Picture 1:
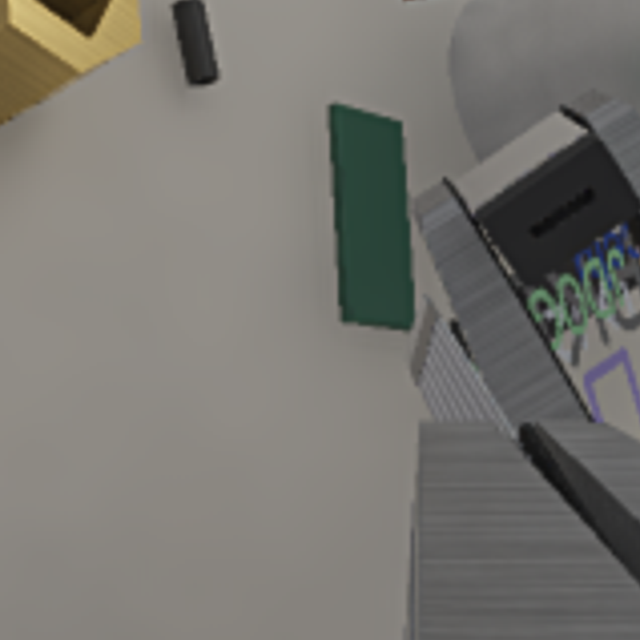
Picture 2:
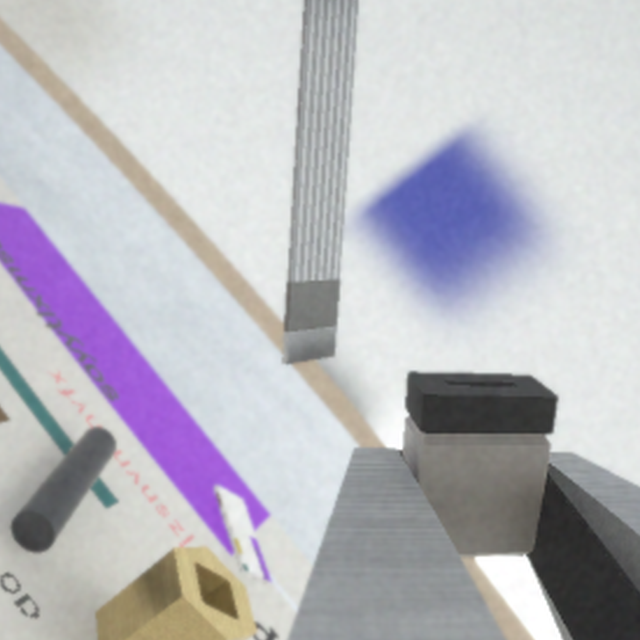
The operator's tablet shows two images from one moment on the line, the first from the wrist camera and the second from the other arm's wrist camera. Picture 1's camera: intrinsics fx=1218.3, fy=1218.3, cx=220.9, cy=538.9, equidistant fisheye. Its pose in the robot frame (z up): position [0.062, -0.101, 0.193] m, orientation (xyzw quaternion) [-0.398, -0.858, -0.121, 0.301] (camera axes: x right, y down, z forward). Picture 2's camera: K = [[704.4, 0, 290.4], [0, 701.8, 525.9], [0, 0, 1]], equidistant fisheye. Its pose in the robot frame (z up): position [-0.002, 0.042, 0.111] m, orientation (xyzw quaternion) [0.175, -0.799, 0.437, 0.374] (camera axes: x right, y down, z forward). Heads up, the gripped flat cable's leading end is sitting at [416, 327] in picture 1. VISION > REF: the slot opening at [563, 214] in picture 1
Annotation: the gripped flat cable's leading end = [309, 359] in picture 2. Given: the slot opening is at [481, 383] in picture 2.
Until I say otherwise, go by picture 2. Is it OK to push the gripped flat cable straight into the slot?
No. Swing the gripped flat cable's tail end 2.8° to the left, pivoting on its tip. Roll it 40.0° clockwise, as seen from its tail end. Move the gripped flat cable 22.0 mm to the right and 5.0 mm away from the viewer. Then slide it straight in.
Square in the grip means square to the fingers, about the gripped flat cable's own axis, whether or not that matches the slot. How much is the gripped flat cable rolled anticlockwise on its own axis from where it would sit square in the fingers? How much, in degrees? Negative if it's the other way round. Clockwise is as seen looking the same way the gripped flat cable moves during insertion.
-12.0
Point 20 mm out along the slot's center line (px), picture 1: [607, 257]
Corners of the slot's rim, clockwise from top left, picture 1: [530, 230], [590, 189], [596, 198], [536, 239]
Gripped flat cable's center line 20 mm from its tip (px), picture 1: [446, 381]
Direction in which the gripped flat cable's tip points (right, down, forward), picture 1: [-0.01, -0.44, 0.90]
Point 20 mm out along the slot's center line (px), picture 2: [494, 230]
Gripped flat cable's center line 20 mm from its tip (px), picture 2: [319, 198]
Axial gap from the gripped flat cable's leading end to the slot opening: 3.0 mm
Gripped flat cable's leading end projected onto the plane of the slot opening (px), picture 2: [308, 382]
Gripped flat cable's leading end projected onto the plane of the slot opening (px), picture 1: [413, 320]
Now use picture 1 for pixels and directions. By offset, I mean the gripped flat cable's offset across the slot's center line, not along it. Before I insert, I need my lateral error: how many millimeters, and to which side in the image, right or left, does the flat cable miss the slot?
17.6 mm, left
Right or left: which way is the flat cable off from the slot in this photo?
It's off to the left.
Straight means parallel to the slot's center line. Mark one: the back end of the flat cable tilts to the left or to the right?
right
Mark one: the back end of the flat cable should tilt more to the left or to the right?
left
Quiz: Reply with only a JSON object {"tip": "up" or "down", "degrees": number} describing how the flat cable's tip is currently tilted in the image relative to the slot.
{"tip": "down", "degrees": 1.9}
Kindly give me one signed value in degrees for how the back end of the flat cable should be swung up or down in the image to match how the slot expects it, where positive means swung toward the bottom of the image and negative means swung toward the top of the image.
+1.9°
